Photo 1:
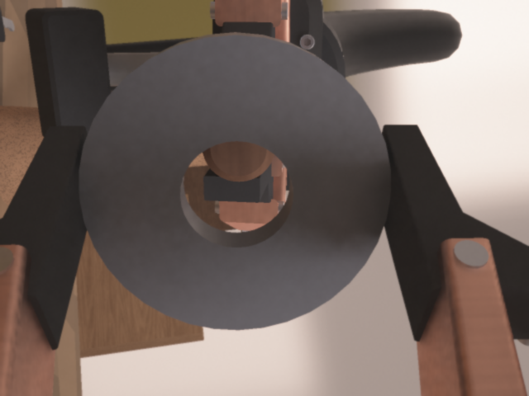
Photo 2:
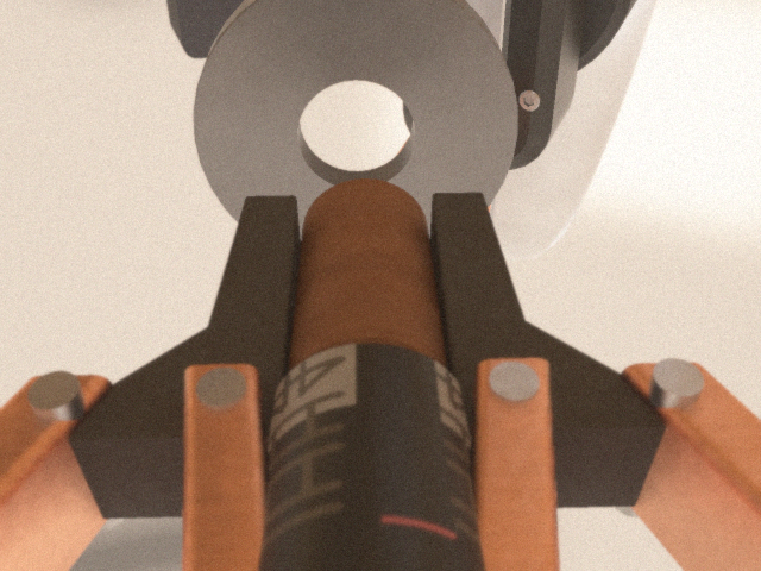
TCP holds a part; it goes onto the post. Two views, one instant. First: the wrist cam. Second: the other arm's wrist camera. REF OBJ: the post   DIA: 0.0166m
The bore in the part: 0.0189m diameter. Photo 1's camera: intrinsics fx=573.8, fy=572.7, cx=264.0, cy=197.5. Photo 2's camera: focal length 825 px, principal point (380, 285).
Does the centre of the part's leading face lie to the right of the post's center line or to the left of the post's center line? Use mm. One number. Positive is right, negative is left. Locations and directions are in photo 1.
0
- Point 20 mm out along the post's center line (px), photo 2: (363, 157)
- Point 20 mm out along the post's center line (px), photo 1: (237, 176)
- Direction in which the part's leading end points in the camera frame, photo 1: [-0.05, -0.34, 0.94]
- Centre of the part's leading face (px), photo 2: (356, 137)
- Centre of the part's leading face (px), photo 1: (236, 183)
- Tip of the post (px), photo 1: (238, 149)
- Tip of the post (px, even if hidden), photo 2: (365, 226)
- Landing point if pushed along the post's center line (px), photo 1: (238, 144)
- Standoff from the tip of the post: 27 mm
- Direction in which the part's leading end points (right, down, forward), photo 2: [0.03, 0.57, -0.82]
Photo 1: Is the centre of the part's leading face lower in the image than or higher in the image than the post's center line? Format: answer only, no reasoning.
Higher
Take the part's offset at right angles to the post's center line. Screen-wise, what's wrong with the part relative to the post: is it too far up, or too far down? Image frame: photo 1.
It's too far up on the screen.
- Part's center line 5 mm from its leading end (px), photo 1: (237, 192)
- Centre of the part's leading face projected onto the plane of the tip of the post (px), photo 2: (357, 226)
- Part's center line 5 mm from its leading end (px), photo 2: (356, 124)
